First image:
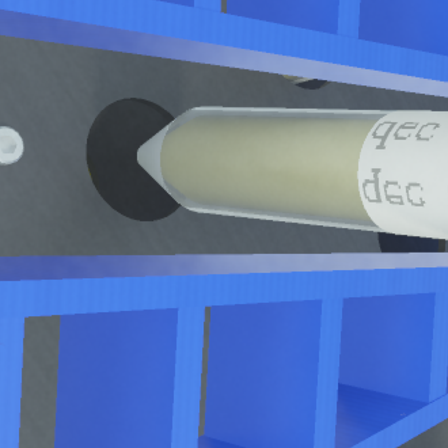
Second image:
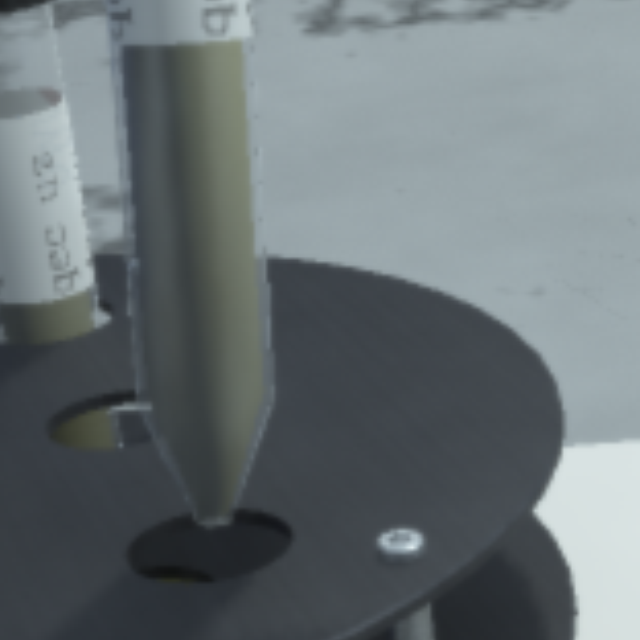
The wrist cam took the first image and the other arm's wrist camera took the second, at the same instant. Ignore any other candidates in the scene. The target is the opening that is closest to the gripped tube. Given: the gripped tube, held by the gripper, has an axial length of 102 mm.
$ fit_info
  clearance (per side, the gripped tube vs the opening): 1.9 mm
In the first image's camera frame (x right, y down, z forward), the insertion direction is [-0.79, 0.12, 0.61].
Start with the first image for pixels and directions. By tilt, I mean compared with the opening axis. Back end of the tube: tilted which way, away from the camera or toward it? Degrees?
Toward the camera, 3°
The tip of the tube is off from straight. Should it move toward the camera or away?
toward
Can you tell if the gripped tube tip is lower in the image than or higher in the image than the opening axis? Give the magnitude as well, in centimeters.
Higher, 0.03 cm
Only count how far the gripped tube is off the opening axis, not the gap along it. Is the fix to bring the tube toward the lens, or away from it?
Away from the lens, 0.9 mm.
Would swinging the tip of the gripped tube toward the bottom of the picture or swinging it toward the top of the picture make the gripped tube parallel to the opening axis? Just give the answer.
Down
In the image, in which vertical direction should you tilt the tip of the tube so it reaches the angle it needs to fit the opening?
Down
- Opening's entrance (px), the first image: x=142, y=159
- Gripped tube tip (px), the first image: x=147, y=156
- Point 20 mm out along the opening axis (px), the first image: x=229, y=136
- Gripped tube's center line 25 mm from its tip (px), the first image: x=261, y=163
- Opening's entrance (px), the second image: x=209, y=545
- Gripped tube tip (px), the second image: x=214, y=522
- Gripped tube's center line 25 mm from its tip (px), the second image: x=198, y=290
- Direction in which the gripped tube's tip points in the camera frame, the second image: [0.06, 0.95, 0.29]
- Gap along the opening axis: 0.28 cm
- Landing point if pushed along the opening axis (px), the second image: x=217, y=545
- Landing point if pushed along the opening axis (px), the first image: x=136, y=159
